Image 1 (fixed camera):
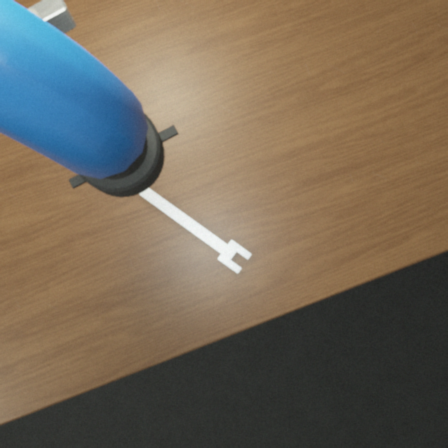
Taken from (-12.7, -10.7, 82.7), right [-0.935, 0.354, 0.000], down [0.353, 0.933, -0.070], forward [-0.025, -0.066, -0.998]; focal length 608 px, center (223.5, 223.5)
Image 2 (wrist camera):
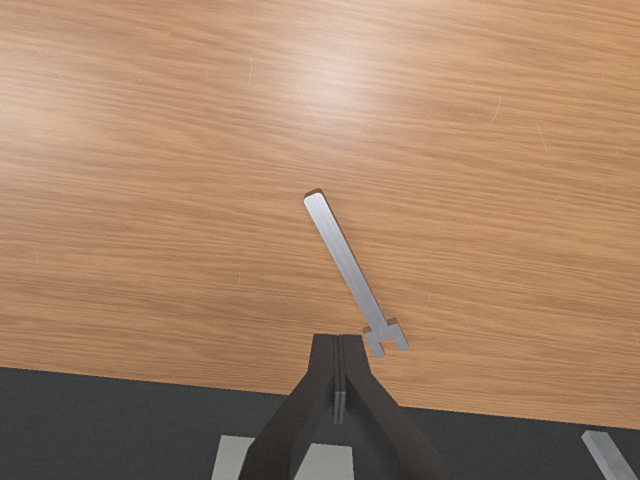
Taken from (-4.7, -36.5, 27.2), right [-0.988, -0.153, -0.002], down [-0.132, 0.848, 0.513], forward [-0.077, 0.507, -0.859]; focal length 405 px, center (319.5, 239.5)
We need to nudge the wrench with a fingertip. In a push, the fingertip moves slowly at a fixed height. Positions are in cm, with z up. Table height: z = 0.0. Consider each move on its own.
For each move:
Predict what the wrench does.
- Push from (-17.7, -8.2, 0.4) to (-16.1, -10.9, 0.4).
It slides along with almost no turn.
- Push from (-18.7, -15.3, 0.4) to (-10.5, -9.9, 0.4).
It slides, and turns clockwise by about 40° (seen from above).
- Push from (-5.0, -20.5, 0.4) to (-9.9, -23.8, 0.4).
It slides, and turns clockwise by about 25° (seen from above).
